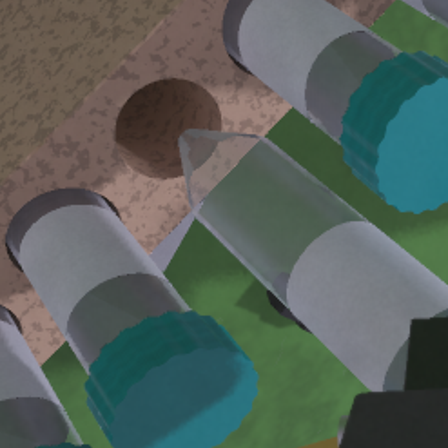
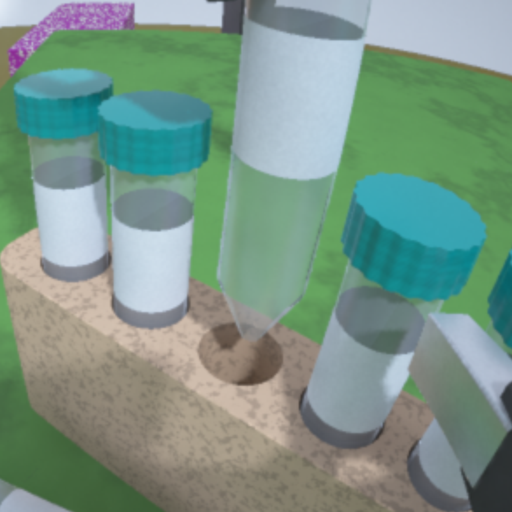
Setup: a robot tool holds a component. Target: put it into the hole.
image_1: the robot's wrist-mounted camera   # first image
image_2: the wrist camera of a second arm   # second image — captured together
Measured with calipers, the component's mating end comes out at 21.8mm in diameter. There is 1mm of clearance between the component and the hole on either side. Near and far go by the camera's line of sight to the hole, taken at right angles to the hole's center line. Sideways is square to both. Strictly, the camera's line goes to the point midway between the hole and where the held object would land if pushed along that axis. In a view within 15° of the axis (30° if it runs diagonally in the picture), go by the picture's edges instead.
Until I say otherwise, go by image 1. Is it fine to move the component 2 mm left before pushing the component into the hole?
No. Tilt the component's tail end 2 deg left and 3 deg towards the camera, pivoting on its tip. Then make that move, and slide it straight in.
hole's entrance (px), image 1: (170,130)
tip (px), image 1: (190,140)
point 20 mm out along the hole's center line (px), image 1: (212,172)
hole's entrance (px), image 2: (240,352)
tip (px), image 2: (250,333)
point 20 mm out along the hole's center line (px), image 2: (251,297)
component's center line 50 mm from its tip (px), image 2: (283,167)
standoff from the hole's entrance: 8 mm
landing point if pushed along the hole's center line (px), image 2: (246,354)
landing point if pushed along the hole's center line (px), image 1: (174,124)
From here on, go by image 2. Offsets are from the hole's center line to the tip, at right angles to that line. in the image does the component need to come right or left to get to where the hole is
left
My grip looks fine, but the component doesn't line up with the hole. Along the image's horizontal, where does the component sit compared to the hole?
To the right of it.
